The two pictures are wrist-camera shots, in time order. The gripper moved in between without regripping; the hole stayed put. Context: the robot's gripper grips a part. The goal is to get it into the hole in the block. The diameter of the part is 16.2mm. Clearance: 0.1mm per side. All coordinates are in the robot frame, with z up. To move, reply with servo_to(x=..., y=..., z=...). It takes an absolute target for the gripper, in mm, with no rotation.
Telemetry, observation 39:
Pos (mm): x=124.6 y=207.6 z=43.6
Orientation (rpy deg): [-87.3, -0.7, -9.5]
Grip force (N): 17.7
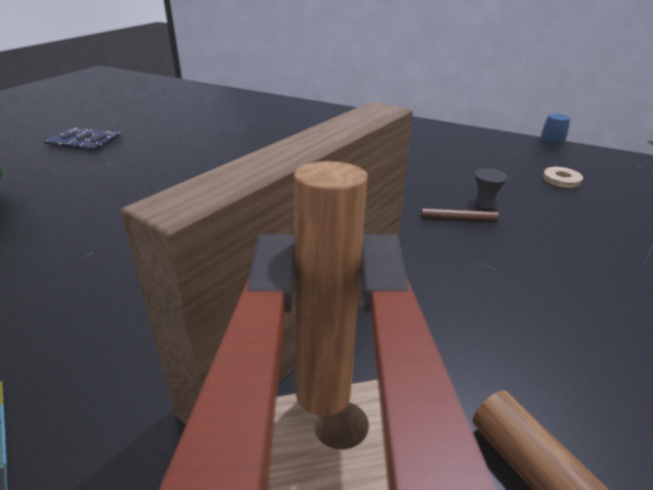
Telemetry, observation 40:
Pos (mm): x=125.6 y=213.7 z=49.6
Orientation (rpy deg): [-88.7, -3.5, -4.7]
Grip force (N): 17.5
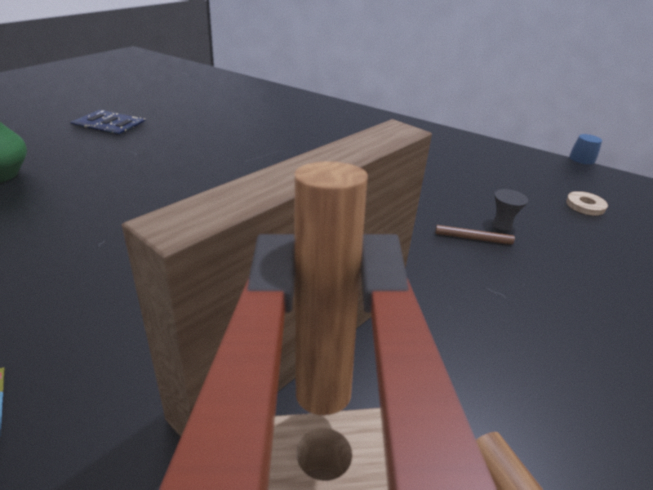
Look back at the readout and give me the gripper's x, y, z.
x=125.6 y=213.7 z=49.6

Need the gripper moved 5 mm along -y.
servo_to(x=125.6, y=208.7, z=49.6)
